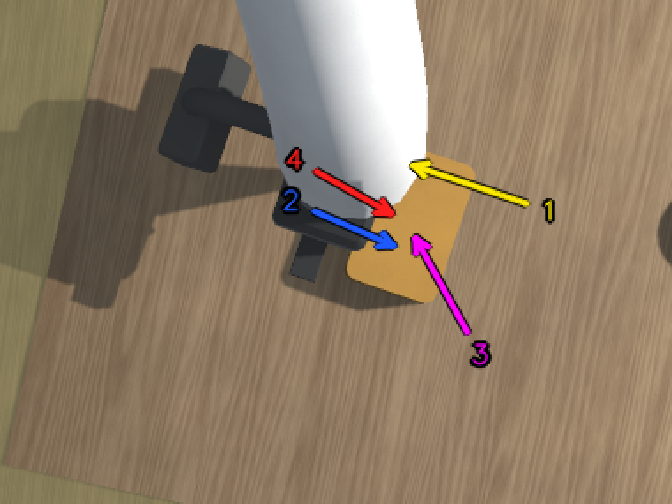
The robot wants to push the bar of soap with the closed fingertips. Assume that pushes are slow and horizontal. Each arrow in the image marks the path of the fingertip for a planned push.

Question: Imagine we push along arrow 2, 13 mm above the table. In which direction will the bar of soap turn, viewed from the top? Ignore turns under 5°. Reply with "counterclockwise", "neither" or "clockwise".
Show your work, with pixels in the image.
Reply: The push goes from (314, 211) to (393, 245).
In the image, it goes mostly right.
The center of mass is at (409, 223).
The push's line passes below the center of mass.
Pushing right, below the center of mass, turns it counterclockwise.
Answer: counterclockwise
